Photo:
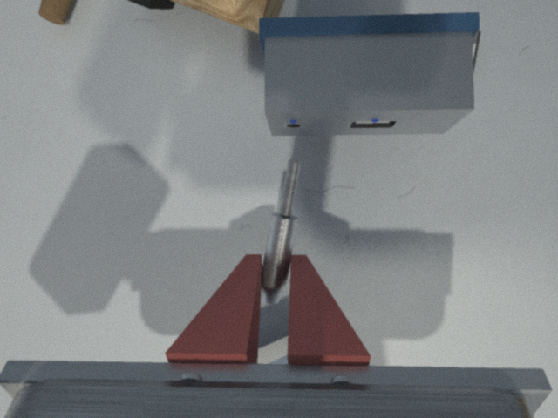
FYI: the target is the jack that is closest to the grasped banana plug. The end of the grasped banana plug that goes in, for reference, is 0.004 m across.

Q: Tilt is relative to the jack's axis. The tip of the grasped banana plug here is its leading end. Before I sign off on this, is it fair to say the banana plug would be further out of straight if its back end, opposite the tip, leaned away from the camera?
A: Yes
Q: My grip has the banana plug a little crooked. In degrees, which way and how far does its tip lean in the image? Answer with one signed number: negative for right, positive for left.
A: -10°
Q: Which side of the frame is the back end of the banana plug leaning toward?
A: Left
